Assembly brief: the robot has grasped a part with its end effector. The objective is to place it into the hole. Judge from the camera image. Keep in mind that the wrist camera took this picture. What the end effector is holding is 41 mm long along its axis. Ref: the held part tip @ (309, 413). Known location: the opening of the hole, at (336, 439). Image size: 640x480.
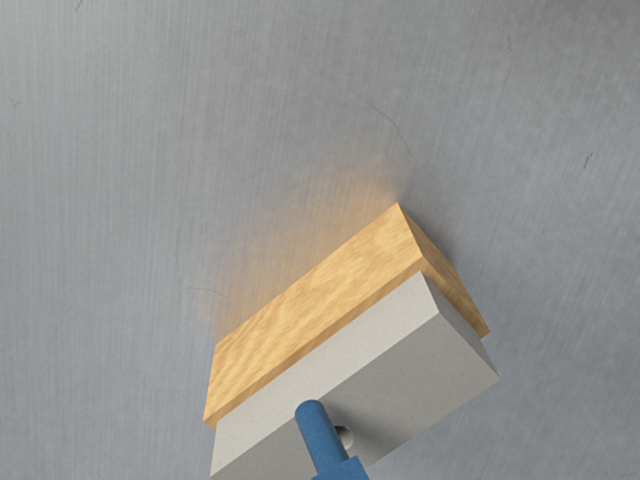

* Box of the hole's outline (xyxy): [321, 427, 352, 450]
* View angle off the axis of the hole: 44°
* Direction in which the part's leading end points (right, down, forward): [-0.28, -0.32, 0.90]
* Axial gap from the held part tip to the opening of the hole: 3.2 mm
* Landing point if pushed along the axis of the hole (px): (309, 404)
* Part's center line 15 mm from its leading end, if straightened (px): (312, 458)

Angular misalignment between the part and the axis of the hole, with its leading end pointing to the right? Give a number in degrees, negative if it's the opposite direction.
-13

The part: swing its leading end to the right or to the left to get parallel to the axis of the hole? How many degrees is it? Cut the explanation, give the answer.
13° right

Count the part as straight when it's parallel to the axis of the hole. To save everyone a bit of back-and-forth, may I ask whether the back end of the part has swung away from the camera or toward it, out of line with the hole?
Toward

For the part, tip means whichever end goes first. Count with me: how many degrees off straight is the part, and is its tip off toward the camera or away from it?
5 degrees, away from the camera.

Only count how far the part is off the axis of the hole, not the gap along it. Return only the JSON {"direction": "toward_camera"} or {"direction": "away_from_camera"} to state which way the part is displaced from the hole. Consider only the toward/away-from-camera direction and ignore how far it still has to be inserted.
{"direction": "toward_camera"}

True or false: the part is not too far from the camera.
True
